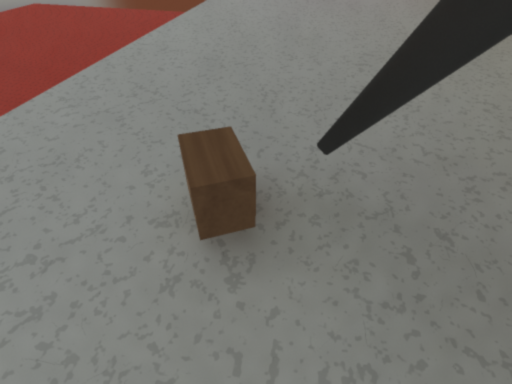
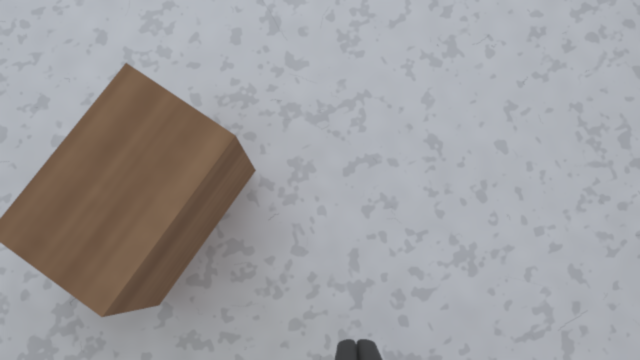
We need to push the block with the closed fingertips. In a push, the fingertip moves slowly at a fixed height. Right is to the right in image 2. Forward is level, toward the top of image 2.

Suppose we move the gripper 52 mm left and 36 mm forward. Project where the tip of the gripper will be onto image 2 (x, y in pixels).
[155, 208]

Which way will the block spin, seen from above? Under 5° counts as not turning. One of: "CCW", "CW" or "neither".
neither
